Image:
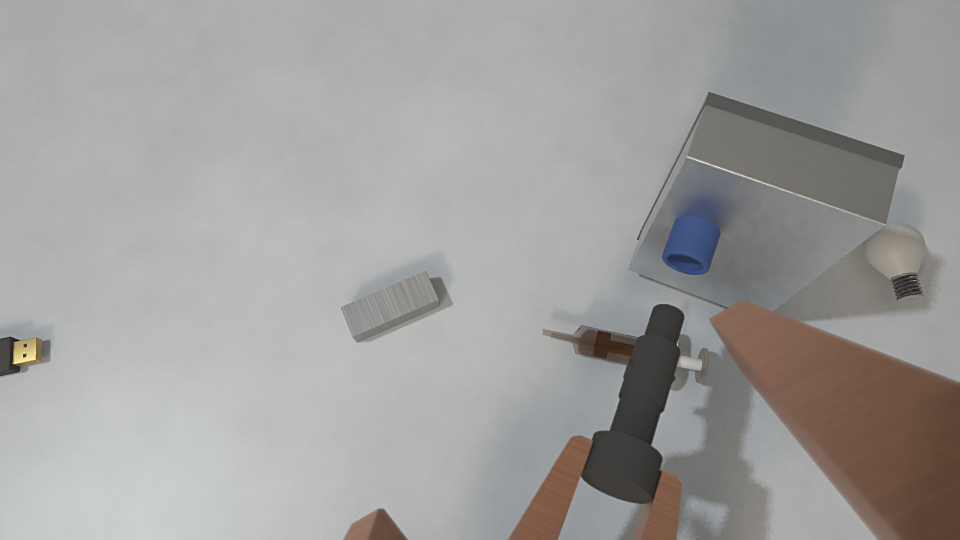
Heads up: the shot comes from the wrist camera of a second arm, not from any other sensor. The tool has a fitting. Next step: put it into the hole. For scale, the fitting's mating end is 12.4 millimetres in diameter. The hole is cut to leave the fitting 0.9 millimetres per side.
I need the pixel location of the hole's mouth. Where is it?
(684, 263)
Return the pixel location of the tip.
(668, 312)
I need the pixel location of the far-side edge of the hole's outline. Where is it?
(682, 270)
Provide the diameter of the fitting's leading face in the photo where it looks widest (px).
32 px
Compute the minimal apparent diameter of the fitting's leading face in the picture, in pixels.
16 px
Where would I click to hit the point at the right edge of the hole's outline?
(702, 269)
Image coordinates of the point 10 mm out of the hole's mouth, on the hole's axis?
(677, 285)
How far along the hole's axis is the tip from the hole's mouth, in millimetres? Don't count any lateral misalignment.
22.8 mm
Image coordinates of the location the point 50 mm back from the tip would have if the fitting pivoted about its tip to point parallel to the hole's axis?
(627, 433)
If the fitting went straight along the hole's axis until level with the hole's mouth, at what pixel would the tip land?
(686, 262)
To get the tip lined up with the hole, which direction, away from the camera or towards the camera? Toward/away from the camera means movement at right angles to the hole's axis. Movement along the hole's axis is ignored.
away
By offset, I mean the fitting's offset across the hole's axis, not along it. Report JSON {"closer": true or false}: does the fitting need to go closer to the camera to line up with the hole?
{"closer": false}
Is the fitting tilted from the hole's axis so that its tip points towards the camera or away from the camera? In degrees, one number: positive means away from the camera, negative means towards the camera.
+10.6
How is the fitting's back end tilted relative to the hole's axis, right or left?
right
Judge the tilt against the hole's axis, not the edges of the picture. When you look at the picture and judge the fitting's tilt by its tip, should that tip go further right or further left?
The tip should go further right.
